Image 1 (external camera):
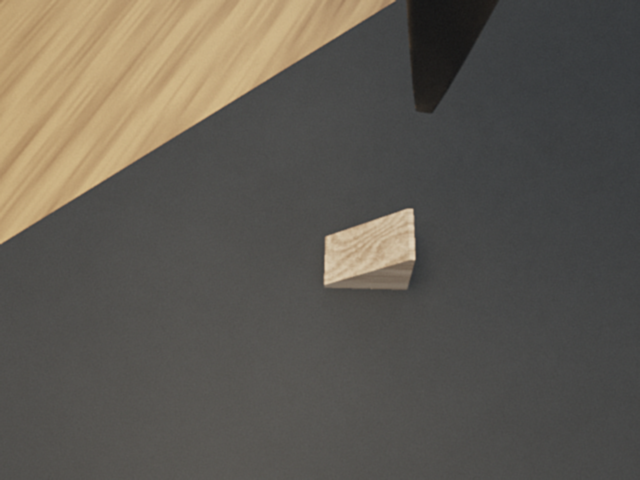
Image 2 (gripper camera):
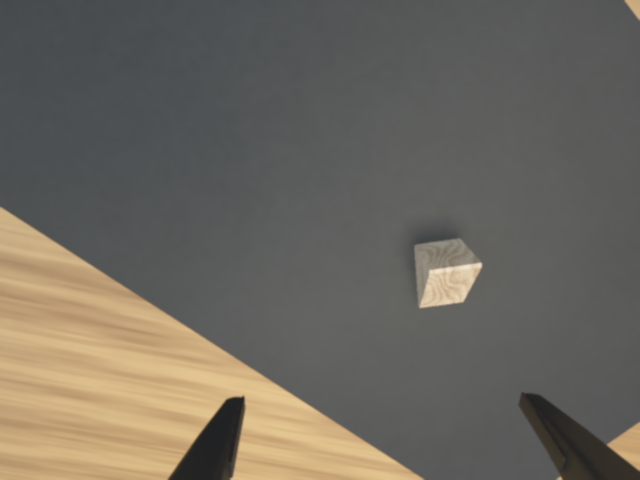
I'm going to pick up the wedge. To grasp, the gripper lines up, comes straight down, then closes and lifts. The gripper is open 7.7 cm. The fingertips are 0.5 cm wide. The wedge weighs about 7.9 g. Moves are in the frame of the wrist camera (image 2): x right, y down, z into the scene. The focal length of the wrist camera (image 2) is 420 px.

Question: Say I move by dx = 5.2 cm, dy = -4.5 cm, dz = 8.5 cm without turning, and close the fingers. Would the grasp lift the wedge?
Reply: No

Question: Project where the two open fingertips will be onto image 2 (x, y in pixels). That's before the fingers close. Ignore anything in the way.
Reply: (384, 239) and (543, 239)

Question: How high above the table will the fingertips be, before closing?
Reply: 0.7 cm

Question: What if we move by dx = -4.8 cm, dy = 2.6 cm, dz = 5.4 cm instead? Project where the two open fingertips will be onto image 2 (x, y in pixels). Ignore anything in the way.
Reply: (150, 414) and (339, 412)

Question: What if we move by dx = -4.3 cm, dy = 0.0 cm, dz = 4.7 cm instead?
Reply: (156, 355) and (353, 353)
